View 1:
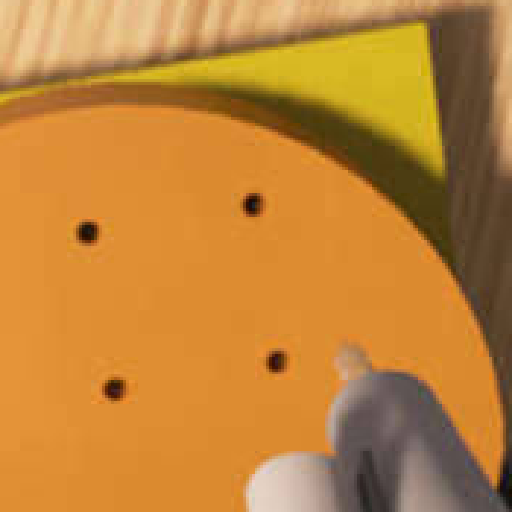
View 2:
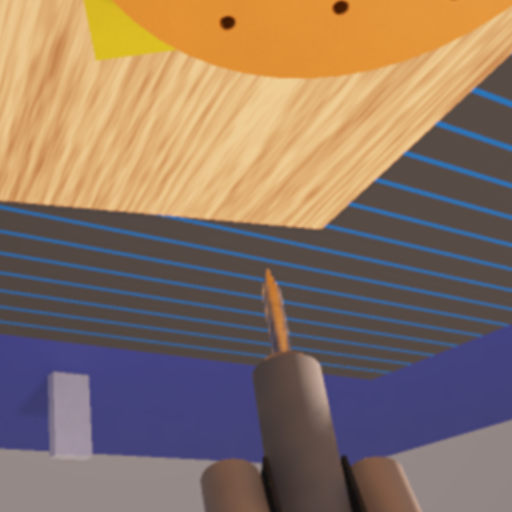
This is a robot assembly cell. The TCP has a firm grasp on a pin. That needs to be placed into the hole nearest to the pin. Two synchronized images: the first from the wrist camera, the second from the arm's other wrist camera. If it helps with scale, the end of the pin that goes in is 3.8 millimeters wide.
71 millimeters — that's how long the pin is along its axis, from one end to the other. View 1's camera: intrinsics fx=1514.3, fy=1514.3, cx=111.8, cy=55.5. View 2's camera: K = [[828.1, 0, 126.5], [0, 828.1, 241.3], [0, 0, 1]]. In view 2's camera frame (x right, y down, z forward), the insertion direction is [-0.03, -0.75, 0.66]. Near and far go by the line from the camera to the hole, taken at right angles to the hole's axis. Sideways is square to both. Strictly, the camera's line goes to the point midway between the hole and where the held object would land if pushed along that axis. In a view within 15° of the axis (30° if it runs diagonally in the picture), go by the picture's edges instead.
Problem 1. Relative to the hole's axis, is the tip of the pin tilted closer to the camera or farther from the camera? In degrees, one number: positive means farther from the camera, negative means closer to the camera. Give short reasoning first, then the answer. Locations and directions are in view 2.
If it were straight, the pin would be seen about 52° from end-on
It's seen about 52° from end-on
Its tail end leans 52 - 52 = 0°
So: 0
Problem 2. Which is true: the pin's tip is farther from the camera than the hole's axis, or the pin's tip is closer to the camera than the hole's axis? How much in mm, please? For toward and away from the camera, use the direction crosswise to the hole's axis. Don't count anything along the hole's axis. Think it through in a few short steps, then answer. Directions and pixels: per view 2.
View 2: tip at (267, 270), hole at (227, 23)
View 1: tip at (341, 342), hole at (254, 205)
Let g be the gap along the axis, d the offset away from view 2's camera, and s the offset to the right in view 2
s ≈ -1.4 mm
In view 2 it looks 50.7 mm out along the axis: 0.57 g + 0.82 d = 50.7
In view 1 it looks 19.9 mm out along the axis: 0.3 g - 0.94 d - 0.18 s = 19.9
Solving: g = 81.6 mm, d = 5.1 mm
So: 5.1 mm farther
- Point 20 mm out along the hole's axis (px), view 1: (270, 238)
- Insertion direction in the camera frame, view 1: [-0.04, -0.18, 0.98]
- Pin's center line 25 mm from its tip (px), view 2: (286, 373)
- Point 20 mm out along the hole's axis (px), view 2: (235, 68)
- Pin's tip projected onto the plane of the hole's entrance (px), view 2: (225, 39)
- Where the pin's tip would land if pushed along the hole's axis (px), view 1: (255, 176)
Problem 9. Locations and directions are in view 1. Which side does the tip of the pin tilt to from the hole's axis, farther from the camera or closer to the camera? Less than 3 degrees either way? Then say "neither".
neither
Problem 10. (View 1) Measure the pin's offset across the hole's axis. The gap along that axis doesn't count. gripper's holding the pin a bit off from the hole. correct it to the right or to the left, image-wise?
to the left
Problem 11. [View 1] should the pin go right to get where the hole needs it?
no
